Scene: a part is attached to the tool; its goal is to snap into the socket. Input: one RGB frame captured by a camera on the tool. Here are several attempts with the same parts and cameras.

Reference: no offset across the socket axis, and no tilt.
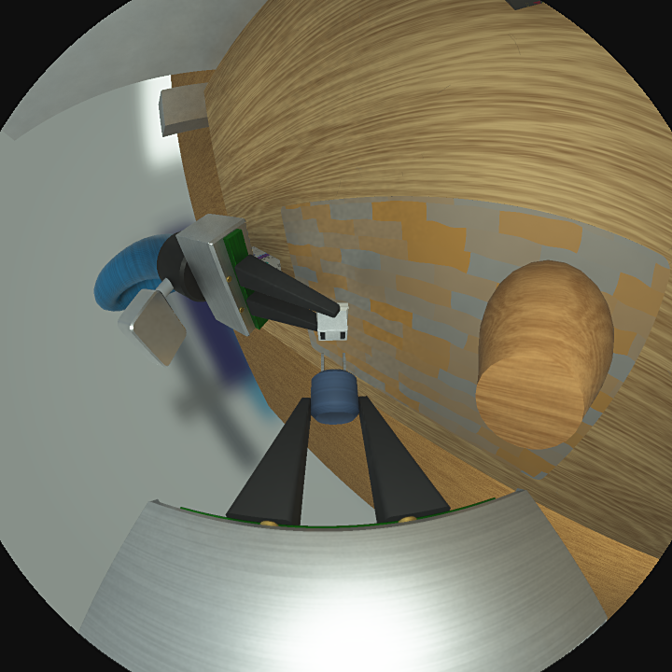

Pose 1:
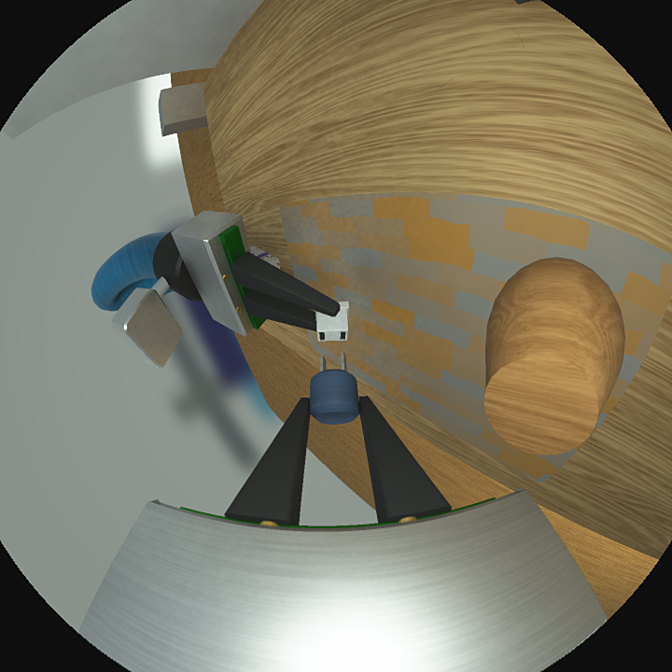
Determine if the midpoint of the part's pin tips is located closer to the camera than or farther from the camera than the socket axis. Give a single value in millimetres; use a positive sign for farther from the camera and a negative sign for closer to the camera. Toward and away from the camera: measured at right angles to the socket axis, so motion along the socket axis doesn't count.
+5.2
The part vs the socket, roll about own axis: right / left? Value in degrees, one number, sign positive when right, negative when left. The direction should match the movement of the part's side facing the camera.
-15.2
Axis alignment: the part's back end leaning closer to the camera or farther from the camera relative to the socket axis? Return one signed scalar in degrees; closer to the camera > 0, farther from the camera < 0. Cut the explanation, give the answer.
0.0
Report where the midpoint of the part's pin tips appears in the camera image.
[333, 355]
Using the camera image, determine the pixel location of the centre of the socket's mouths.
[332, 335]

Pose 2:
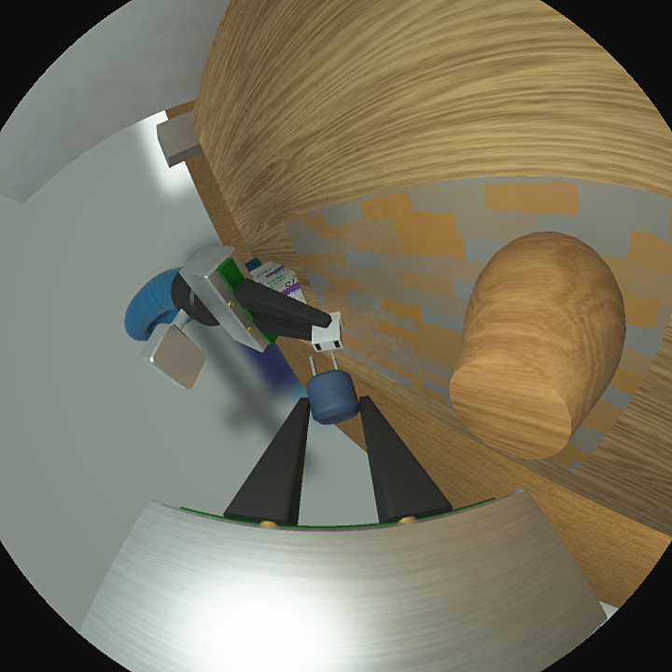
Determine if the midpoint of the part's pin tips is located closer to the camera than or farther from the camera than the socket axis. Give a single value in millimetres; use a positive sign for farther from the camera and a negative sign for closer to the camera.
-10.0
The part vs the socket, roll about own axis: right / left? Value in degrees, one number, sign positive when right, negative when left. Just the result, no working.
+1.2
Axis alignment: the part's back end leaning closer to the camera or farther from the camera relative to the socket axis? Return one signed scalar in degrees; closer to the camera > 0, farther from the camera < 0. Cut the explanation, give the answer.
-5.0
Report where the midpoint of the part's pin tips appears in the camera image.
[321, 354]
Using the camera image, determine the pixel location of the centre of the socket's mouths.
[327, 345]

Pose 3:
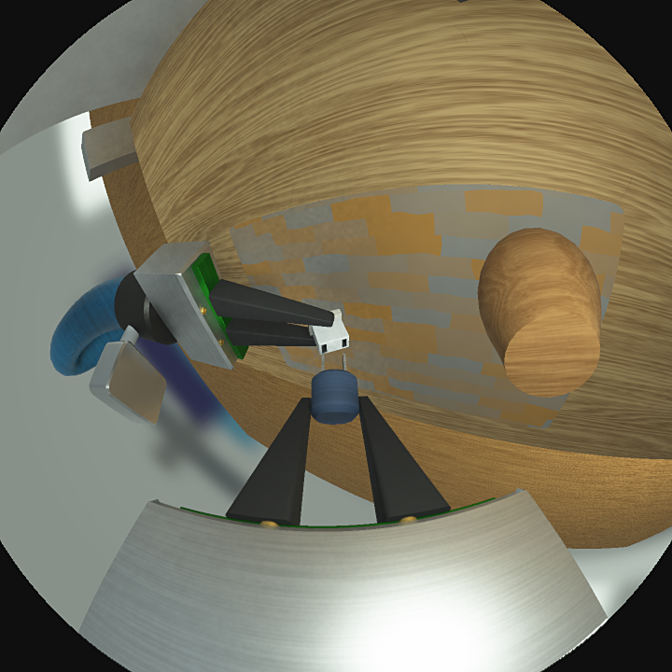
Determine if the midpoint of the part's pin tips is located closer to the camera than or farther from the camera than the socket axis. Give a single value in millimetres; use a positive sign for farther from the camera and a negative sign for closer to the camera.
+3.2
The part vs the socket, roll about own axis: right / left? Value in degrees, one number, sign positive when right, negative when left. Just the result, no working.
+5.1
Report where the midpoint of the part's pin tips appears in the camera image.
[333, 355]
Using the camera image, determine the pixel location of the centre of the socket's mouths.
[334, 345]

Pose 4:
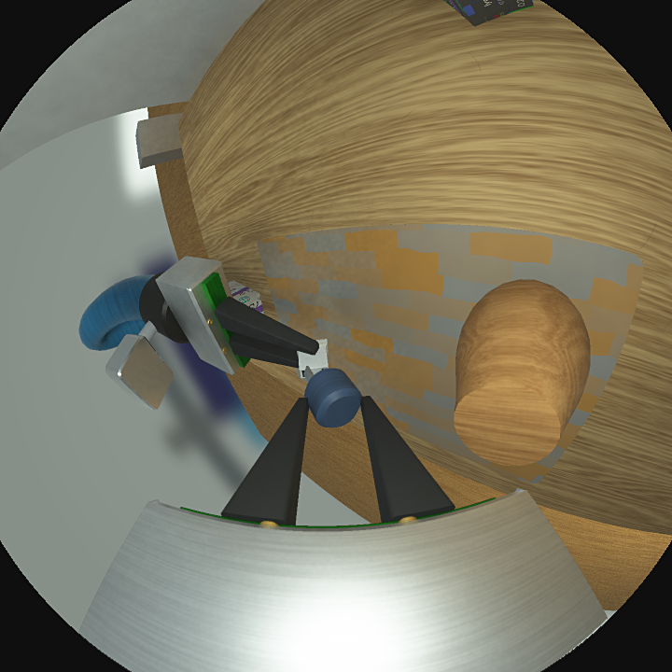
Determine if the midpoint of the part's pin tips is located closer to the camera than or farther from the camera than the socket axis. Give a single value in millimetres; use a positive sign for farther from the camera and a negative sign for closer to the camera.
-5.8
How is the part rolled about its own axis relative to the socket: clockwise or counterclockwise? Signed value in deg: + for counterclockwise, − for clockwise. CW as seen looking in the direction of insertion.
-27.7
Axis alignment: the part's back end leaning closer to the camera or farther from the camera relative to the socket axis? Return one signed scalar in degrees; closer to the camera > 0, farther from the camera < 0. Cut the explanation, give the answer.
+17.5
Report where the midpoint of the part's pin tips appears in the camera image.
[314, 370]
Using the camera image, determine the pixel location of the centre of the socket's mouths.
[314, 372]

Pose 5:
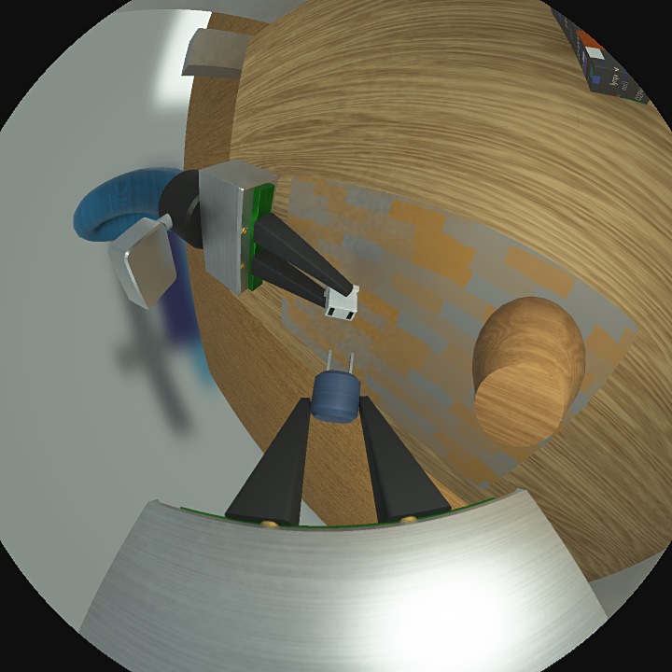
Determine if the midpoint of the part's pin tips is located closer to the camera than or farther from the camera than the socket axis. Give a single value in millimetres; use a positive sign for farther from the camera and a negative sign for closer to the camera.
+1.8
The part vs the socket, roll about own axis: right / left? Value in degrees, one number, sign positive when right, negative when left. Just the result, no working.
-12.8
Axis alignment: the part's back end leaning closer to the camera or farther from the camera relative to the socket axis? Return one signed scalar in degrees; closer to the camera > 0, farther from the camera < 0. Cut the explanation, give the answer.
-4.4
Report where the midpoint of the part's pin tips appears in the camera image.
[341, 353]
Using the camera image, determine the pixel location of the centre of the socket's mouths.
[340, 313]

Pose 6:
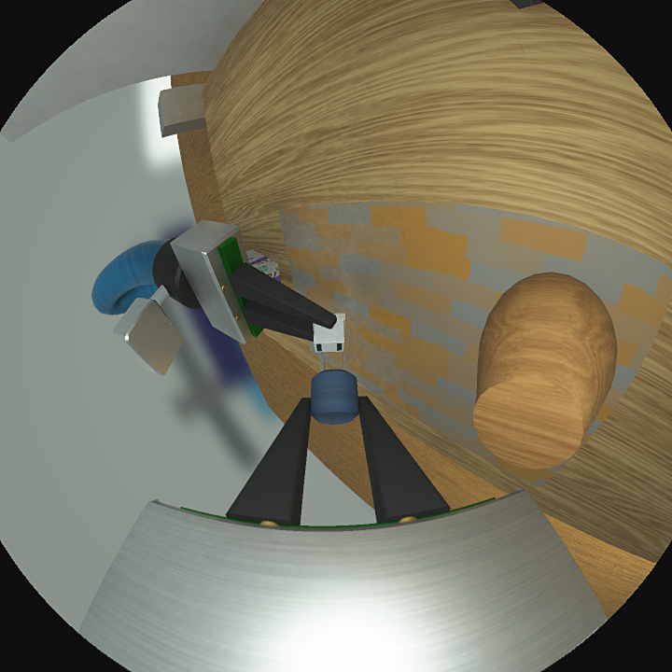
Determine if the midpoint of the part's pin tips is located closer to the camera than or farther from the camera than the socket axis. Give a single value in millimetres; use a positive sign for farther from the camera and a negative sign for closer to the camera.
-2.0
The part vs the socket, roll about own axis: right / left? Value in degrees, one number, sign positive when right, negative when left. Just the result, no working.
0.0
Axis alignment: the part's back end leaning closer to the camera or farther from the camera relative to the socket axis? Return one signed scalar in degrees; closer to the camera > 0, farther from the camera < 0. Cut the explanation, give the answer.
0.0
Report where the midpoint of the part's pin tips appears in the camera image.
[333, 355]
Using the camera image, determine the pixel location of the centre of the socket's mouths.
[329, 347]

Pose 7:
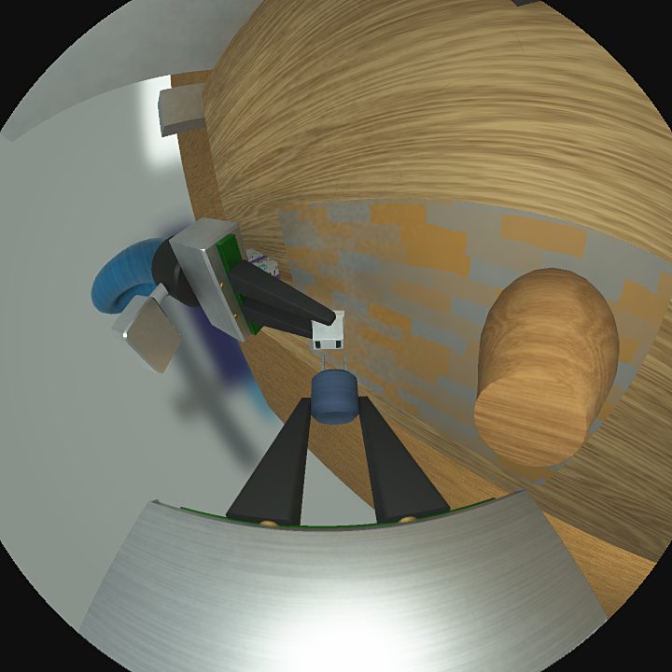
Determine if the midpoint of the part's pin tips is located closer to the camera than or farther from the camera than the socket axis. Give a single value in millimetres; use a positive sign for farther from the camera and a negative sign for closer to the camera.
+0.5
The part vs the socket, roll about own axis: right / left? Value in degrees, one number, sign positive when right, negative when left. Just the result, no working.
0.0
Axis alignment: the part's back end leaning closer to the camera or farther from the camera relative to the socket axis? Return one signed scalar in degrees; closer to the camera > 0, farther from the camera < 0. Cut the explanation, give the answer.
+0.4
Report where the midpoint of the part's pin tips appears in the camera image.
[333, 355]
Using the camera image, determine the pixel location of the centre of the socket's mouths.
[328, 344]
